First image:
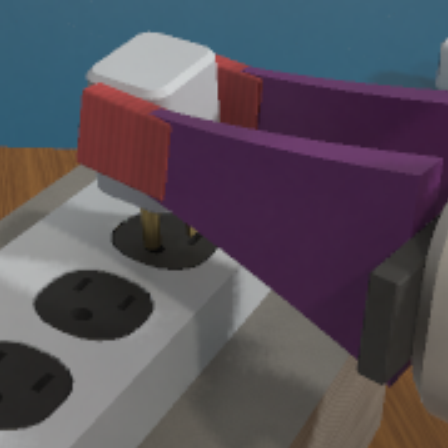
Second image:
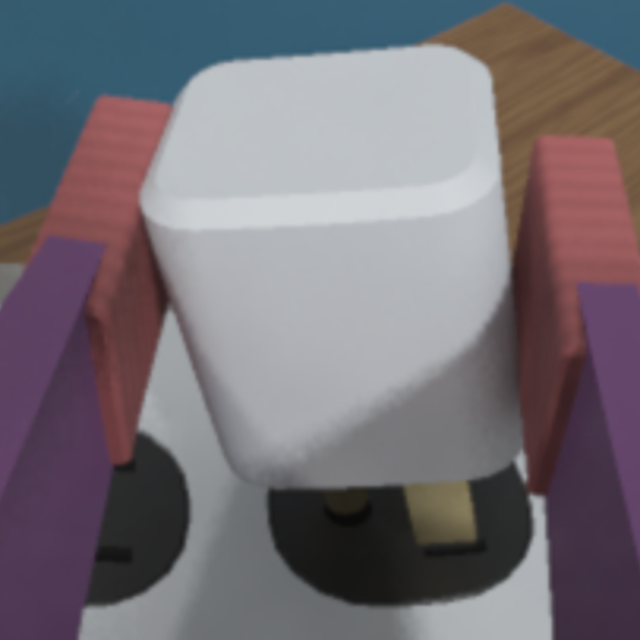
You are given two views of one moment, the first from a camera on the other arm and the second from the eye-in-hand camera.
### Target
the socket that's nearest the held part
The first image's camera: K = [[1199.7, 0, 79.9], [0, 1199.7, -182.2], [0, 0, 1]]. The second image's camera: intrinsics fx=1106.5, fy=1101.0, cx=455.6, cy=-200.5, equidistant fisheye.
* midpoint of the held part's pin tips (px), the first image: [165, 233]
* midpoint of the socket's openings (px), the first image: [165, 239]
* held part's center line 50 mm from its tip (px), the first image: [151, 68]
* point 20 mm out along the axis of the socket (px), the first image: [172, 170]
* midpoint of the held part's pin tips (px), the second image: [400, 497]
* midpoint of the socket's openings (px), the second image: [400, 505]
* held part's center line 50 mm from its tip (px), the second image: [325, 143]
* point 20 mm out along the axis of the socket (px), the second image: [413, 401]
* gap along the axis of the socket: 1.7 mm
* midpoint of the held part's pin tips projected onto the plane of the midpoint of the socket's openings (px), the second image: [399, 505]
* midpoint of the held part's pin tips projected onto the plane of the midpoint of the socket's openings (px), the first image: [164, 239]

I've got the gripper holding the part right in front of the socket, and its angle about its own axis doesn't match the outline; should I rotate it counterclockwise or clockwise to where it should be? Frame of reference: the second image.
Rotate it 8° counterclockwise.

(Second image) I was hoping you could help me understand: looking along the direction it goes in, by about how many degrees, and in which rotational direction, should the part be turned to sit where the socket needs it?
8° counterclockwise

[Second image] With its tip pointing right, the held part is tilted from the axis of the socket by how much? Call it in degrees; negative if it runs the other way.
12

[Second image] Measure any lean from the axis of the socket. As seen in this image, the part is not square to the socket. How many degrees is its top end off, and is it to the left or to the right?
12 degrees, to the left

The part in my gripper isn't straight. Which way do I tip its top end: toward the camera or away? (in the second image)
Toward the camera.

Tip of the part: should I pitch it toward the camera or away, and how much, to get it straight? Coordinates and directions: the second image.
Away, 3°

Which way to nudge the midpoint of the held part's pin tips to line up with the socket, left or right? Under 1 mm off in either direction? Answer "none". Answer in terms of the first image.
none
